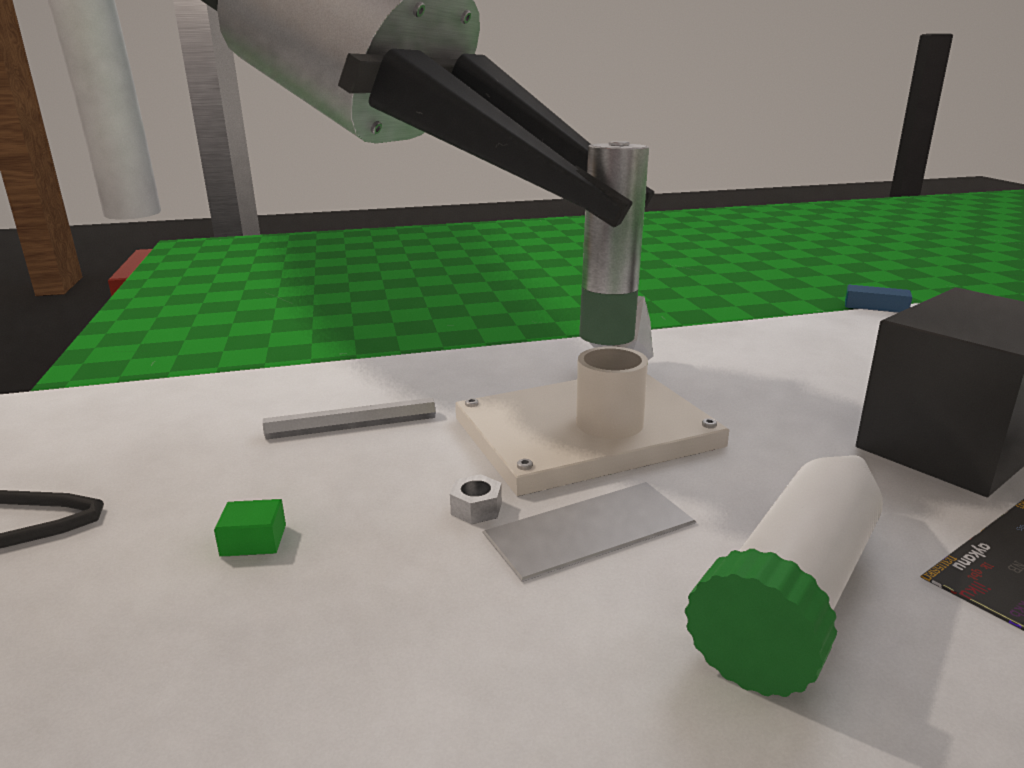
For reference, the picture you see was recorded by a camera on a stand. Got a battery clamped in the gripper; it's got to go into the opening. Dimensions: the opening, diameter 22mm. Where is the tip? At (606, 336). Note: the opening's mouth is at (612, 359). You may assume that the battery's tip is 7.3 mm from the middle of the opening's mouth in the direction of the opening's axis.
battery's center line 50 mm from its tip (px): (615, 204)
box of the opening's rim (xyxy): [583, 348, 641, 370]
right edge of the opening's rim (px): (641, 360)
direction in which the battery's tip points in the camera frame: [-0.01, 0.93, 0.38]
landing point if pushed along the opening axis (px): (606, 354)

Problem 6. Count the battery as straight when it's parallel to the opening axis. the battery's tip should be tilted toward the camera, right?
no

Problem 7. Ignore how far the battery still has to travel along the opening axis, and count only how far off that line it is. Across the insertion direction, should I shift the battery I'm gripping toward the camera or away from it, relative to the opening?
I should shift it toward the camera.

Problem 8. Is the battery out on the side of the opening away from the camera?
Yes

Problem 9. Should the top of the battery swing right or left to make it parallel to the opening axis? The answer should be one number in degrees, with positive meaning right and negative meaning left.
-1
